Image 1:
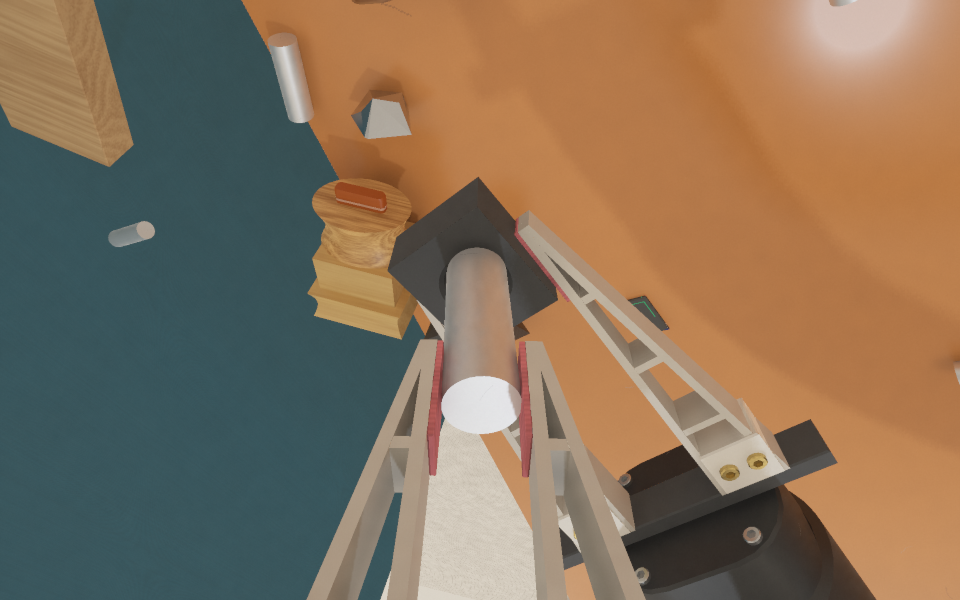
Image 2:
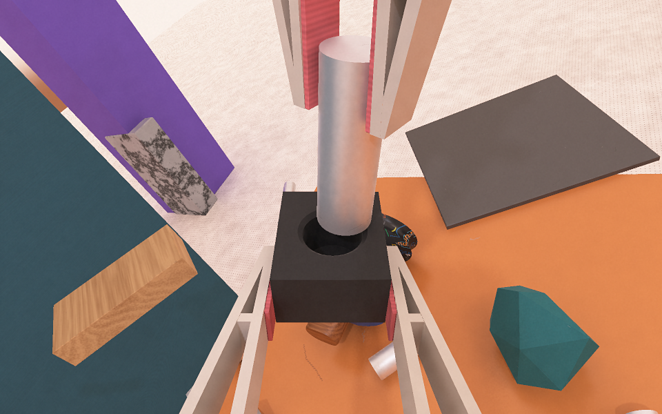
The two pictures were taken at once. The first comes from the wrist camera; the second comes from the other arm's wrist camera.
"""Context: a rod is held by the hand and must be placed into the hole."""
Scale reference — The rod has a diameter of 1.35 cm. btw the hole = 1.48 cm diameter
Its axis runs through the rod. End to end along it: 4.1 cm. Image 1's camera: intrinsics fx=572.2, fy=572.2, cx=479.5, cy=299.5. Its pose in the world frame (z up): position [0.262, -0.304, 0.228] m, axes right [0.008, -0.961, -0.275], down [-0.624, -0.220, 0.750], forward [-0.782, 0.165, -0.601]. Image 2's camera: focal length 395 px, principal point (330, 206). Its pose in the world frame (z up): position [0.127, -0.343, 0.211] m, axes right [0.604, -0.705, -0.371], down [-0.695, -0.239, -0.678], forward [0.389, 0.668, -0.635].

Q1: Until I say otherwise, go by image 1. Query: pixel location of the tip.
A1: (476, 273)
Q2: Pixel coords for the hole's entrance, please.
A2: (475, 284)
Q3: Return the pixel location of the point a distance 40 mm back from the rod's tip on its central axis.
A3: (481, 401)
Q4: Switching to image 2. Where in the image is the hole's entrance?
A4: (332, 230)
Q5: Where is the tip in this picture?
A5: (344, 216)
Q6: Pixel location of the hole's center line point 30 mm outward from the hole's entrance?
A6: (333, 118)
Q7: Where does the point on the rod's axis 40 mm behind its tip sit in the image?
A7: (356, 53)
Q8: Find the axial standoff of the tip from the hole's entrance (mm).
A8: 2 mm
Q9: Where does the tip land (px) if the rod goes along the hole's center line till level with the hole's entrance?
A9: (343, 221)
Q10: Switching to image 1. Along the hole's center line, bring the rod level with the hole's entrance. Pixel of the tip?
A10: (476, 269)
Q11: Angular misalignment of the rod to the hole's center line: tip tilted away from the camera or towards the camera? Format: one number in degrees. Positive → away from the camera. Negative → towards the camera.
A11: 0
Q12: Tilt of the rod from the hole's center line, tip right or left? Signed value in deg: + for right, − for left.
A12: -2
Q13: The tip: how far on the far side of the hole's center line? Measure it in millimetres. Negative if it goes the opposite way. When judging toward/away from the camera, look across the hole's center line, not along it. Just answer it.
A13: -4
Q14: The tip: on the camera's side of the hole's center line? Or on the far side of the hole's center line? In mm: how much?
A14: Camera's side, 4 mm
